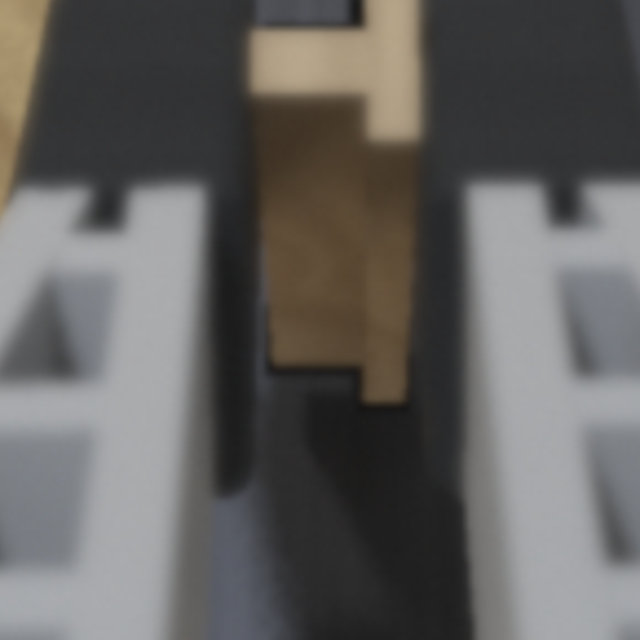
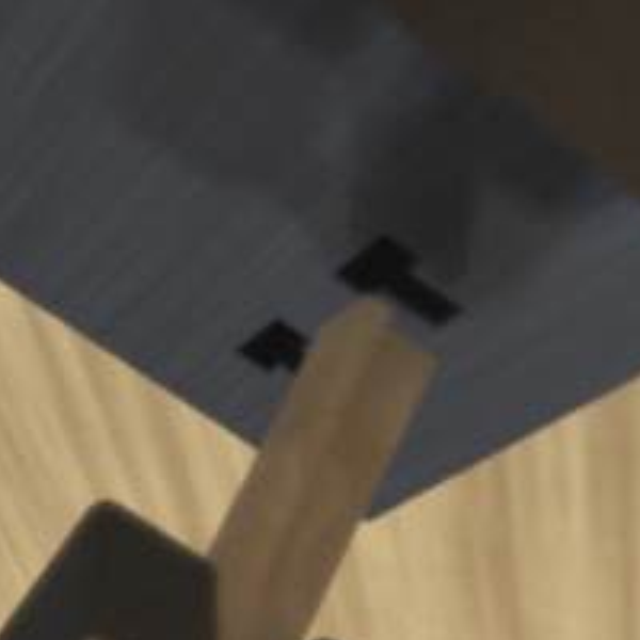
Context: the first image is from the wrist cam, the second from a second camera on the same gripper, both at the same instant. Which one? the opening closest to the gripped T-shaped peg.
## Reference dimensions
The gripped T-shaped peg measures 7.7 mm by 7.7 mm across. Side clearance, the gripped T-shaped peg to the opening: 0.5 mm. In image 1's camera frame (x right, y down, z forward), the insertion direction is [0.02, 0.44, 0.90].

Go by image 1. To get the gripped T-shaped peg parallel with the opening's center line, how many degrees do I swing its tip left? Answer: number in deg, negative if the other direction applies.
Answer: 0.0

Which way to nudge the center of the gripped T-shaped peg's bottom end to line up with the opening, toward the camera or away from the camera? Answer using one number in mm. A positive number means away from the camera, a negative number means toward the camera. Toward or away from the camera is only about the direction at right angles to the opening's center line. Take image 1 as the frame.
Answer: 2

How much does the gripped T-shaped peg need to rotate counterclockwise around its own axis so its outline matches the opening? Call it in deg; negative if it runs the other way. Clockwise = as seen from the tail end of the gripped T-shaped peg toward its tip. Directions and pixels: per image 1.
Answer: 0.0
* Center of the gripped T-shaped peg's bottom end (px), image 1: [337, 338]
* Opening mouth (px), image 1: [338, 338]
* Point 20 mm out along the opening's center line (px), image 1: [336, 231]
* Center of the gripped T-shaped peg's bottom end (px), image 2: [385, 339]
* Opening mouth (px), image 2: [403, 288]
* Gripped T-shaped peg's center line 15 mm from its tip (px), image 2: [305, 502]
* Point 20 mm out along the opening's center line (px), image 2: [299, 500]
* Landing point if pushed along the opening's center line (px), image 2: [414, 281]
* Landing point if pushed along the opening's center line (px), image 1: [338, 365]

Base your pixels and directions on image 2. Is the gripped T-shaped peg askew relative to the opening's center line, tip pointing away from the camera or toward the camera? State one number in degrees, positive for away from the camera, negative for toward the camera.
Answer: 0.0

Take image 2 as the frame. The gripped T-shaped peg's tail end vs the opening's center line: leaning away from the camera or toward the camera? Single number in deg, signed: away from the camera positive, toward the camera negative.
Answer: 0.0
